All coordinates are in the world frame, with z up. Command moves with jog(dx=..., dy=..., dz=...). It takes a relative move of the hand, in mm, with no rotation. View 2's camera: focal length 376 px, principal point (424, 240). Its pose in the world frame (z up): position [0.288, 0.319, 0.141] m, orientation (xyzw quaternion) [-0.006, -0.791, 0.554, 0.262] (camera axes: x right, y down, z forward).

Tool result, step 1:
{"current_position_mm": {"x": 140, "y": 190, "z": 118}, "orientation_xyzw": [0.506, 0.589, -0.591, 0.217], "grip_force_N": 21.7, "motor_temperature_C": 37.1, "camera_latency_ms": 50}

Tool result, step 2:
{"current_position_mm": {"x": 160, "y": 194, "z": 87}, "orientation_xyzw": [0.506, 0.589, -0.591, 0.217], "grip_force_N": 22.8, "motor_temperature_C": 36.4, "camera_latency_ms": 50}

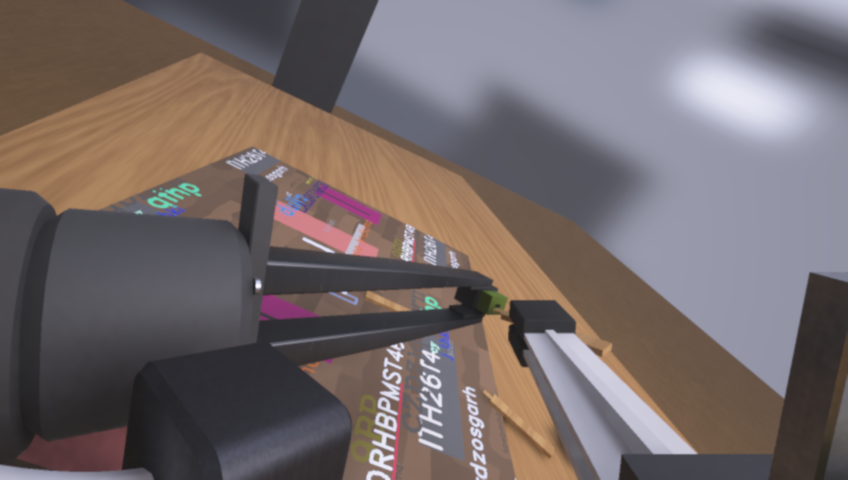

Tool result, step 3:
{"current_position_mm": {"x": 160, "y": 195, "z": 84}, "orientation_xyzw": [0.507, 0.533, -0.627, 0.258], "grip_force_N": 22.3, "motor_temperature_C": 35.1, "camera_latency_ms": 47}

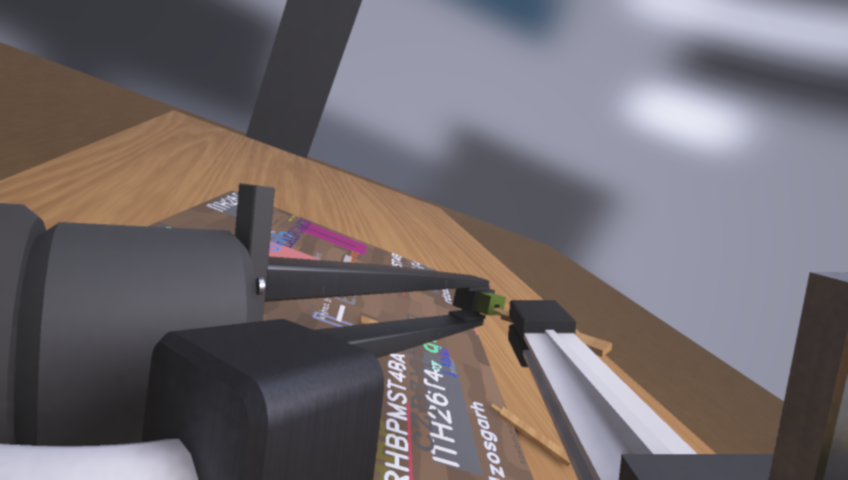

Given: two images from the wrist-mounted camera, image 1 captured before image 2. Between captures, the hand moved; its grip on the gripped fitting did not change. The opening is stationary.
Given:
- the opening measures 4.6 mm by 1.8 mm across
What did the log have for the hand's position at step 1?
{"x": 140, "y": 190, "z": 118}

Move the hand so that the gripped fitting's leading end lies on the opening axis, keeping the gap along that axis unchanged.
jog(dx=-2, dy=-1, dz=2)

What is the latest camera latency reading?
47 ms
